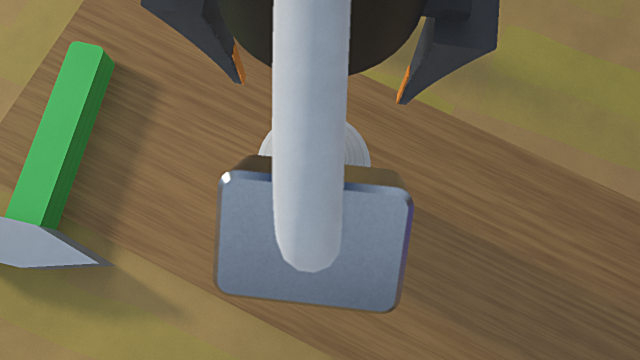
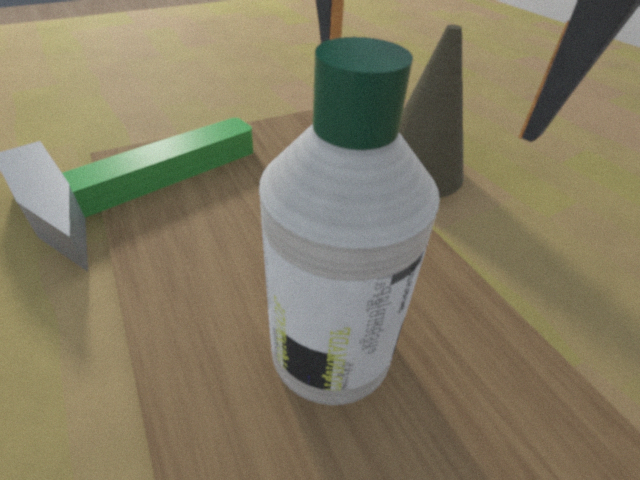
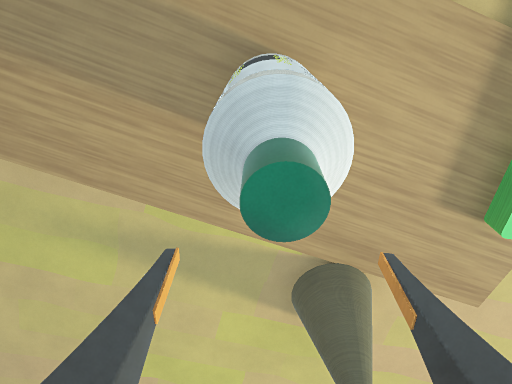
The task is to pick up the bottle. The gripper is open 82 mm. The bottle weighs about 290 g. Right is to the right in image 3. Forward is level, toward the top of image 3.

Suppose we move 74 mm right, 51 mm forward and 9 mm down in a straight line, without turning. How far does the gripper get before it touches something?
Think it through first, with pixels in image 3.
Path of the gripper's tip: (279, 255) to (483, 128)
Height above the table: 132 mm to 123 mm
After 38 mm, a finger hits the bottle at (254, 197).
Answer: About 38 mm
